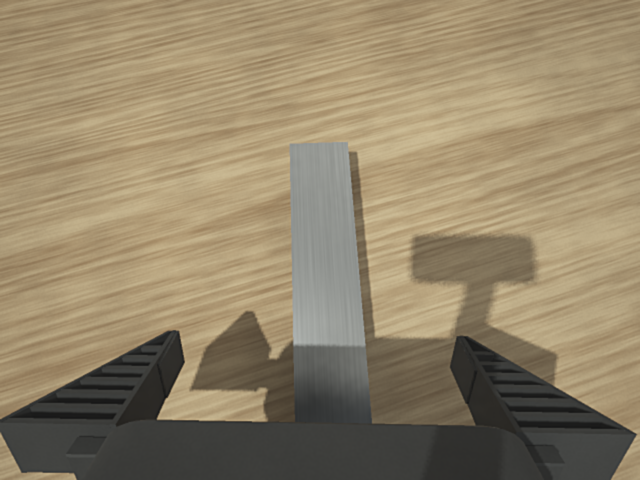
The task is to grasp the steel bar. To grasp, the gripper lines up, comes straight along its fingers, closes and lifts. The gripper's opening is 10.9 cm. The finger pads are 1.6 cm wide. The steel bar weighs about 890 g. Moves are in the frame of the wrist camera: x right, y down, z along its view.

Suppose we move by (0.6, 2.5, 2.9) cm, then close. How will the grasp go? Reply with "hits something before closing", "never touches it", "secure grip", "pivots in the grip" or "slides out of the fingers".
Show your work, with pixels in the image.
Open fingertips: (218, 379) and (442, 384)
Their height above the table: 1.2 cm
Way in: clear.
The fingers overlap it by 2.0 cm from their tips.
Width at the pads: 3.5 cm
Once gripped, the pads press on it head-on.
Weight: about 890 g
Center of mass: (325, 278)
That's more twist than the pads can resist.
Answer: pivots in the grip

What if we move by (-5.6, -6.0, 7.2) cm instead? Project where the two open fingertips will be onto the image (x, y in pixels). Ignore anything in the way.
(136, 212) and (315, 215)

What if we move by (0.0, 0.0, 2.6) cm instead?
(203, 330) and (432, 334)

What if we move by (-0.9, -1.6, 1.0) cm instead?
(171, 301) and (423, 306)

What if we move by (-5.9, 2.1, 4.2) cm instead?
(100, 362) and (308, 366)

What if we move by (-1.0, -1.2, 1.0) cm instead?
(168, 312) and (421, 317)

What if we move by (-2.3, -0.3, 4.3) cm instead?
(171, 315) and (379, 319)

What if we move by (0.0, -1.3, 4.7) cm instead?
(216, 295) and (420, 299)
